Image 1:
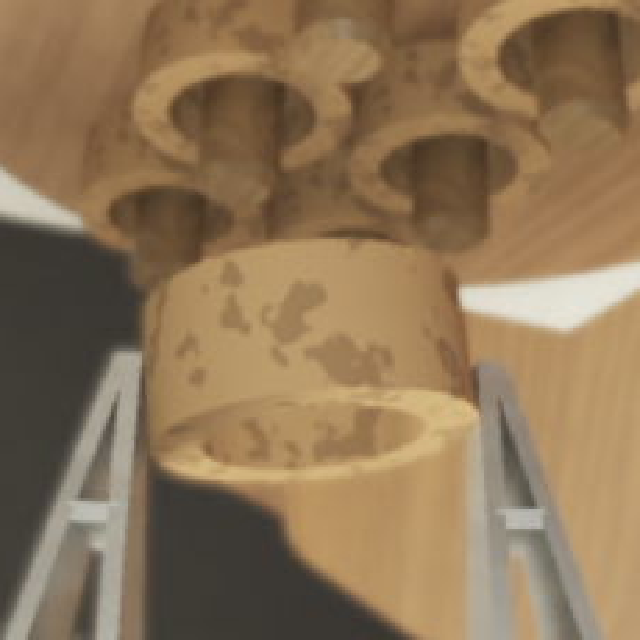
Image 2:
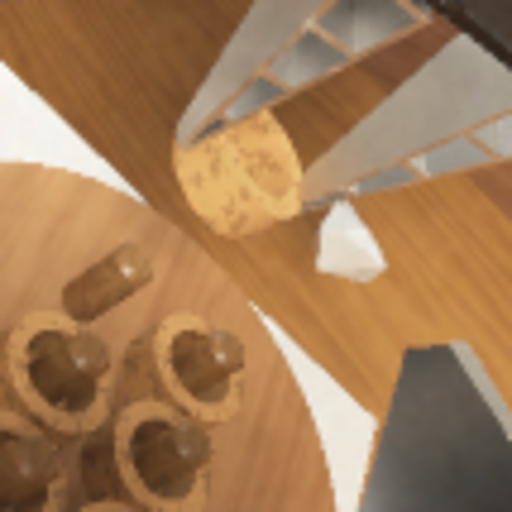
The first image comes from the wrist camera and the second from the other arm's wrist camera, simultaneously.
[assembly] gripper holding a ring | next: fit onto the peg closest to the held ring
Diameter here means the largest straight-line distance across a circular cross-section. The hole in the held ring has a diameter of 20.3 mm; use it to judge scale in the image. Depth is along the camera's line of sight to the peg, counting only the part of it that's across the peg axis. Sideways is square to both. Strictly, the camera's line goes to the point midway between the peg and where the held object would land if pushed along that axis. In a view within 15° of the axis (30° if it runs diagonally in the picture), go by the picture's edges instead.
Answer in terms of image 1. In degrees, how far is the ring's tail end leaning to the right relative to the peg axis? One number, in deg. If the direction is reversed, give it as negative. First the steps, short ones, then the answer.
Leading end at (301, 306)
10 mm back along its center line: (311, 408)
If it were straight, that would be at (298, 407)
The difference has a component of 13.0 px to the right
At about 11.07 px/mm, that's 13.0 / 11.07 = 1.2 mm
Its tail end leans asin(1.2 / 10) = 7° that way, so its leading end points to the left
Answer: 7
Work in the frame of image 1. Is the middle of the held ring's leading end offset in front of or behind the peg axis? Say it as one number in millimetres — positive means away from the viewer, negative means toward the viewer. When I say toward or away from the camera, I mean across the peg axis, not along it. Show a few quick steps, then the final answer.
Image 1: leading end at (301, 306), peg at (342, 61)
Image 2: leading end at (216, 179), peg at (139, 260)
Let g be the gap along the axis, d the offset away from image 1's camera, and s the offset to the right in image 1
s ≈ -3.5 mm
In image 1 it looks 22.7 mm out along the axis: 0.81 g + 0.59 d + 0.01 s = 22.7
In image 2 it looks 24.2 mm out along the axis: 0.78 g - 0.46 d + 0.42 s = 24.2
Solving: g = 30.7 mm, d = -3.7 mm
Answer: -3.7
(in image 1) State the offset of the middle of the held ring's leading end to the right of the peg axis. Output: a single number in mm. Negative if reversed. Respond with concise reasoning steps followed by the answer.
Leading end at (301, 306), peg at (342, 61)
Gap along the axis ≈ 30.7 mm
Pushed straight on, it lands at (310, 40)
Its miss has a component of 33.0 px to the left
Scale that way ≈ 9.38 px/mm
Offset = 33.0 / 9.38 = 3.5 mm
Answer: -3.5
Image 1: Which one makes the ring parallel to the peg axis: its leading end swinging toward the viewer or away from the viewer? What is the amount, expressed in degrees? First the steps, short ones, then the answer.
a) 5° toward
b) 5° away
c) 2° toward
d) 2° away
If it were straight, the ring would be seen about 66° from end-on
It's seen about 68° from end-on
Its tail end leans 68 - 66 = 2° away from the viewer, so its leading end points toward the viewer
Answer: d
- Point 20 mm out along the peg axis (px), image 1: (339, 223)
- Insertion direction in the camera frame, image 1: [-0.01, -0.94, 0.34]
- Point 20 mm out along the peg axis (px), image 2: (196, 221)
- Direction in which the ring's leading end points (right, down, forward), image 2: [-0.77, 0.39, 0.51]
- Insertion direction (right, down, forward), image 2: [-0.68, 0.47, 0.56]
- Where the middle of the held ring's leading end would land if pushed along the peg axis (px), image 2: (127, 242)
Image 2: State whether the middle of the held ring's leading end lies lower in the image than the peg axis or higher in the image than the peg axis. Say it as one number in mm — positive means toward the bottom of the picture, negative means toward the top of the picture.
-5.0
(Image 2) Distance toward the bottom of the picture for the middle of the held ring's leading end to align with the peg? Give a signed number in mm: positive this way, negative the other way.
5.0
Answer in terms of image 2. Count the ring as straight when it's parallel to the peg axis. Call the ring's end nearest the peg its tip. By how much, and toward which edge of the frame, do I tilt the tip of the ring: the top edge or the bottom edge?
6° toward the bottom edge
